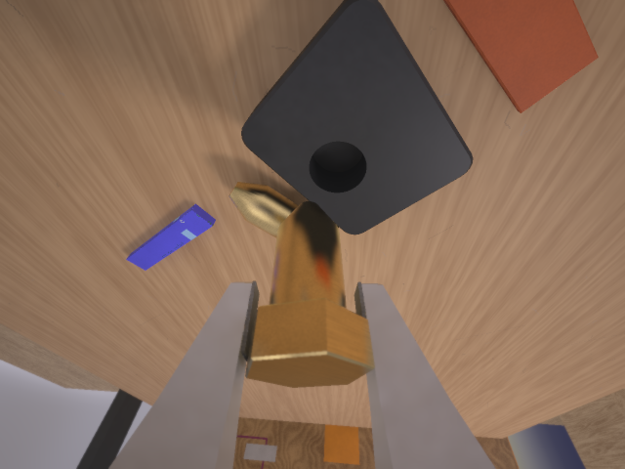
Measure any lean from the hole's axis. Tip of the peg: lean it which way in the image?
Right

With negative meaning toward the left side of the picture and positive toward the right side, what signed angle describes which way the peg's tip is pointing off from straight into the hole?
-5°

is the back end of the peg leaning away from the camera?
yes

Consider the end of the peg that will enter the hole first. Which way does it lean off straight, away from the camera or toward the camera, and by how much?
Toward the camera, 5°

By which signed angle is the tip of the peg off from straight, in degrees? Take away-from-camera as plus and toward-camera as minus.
-5°

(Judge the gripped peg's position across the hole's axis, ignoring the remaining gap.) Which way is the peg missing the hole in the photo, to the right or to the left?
It's missing it to the left.

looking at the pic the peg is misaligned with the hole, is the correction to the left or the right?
to the right

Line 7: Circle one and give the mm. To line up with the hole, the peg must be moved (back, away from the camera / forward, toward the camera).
Forward, toward the camera, 6 mm

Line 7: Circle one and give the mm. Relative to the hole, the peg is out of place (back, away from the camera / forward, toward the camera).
Back, away from the camera, 6 mm
